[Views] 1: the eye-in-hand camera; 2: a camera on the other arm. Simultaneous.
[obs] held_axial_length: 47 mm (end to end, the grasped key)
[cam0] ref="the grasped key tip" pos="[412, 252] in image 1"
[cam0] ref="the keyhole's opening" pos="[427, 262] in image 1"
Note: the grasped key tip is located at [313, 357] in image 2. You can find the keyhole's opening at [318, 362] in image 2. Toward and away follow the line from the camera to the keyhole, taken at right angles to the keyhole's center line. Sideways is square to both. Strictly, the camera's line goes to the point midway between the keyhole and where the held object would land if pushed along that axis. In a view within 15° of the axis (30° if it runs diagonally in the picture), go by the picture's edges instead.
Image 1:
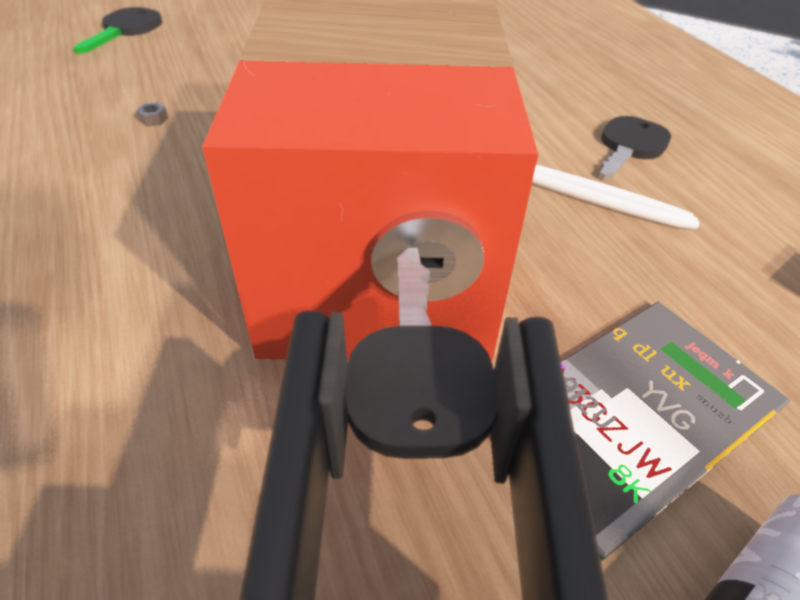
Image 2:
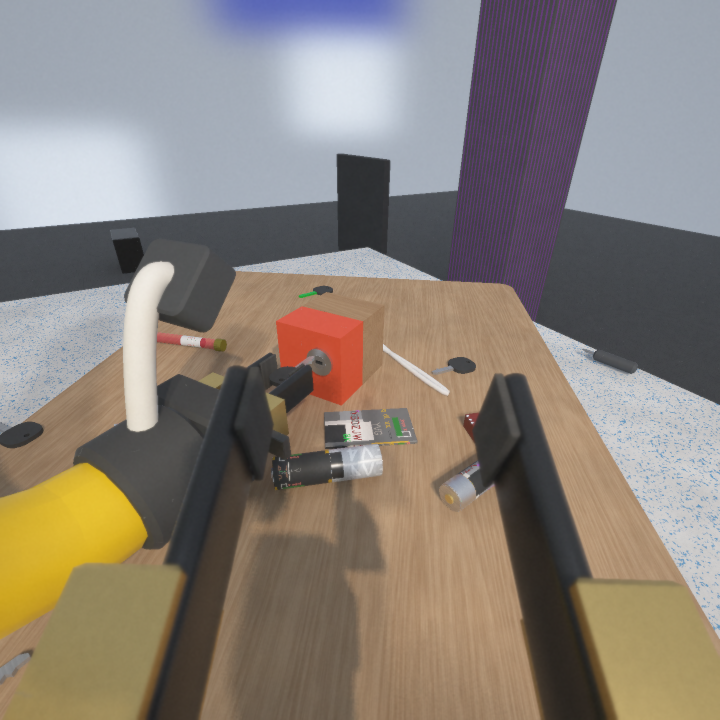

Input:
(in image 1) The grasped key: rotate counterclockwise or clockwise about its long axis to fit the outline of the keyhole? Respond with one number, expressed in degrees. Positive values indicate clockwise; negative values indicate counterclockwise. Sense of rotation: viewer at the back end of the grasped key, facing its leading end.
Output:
+0.6
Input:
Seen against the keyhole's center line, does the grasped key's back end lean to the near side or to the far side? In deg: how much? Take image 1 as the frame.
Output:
1.3 deg to the near side
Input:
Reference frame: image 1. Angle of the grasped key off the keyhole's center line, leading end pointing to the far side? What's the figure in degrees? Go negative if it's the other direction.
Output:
+1.3
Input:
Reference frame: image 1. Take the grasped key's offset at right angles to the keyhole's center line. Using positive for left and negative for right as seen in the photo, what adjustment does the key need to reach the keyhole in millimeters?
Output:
-3.1 mm
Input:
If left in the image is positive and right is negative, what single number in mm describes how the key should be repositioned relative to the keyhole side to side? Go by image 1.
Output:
-3.1 mm
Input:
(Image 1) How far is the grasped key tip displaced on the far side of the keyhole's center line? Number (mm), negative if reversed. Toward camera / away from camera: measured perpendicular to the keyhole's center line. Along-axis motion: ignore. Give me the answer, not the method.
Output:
-4.8
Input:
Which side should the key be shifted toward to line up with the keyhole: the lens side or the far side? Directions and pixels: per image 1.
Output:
the far side
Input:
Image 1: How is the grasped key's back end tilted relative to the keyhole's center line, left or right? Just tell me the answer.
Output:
Right
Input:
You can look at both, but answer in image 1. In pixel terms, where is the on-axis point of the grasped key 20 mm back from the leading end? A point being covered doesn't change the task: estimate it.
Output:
[416, 323]
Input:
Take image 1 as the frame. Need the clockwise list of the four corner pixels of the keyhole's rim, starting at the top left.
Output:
[411, 256], [444, 257], [442, 268], [411, 267]
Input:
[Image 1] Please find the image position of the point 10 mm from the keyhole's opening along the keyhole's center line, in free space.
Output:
[429, 295]
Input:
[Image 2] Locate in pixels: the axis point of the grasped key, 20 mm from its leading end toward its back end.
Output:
[299, 368]
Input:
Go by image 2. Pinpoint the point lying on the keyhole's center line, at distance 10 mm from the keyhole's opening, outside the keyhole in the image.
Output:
[311, 368]
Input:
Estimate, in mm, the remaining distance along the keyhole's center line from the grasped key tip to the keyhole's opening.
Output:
2.1 mm
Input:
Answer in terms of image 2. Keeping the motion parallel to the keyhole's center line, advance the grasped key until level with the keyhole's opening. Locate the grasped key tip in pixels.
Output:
[315, 356]
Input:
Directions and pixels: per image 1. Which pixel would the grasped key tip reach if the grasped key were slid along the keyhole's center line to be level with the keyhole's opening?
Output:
[412, 246]
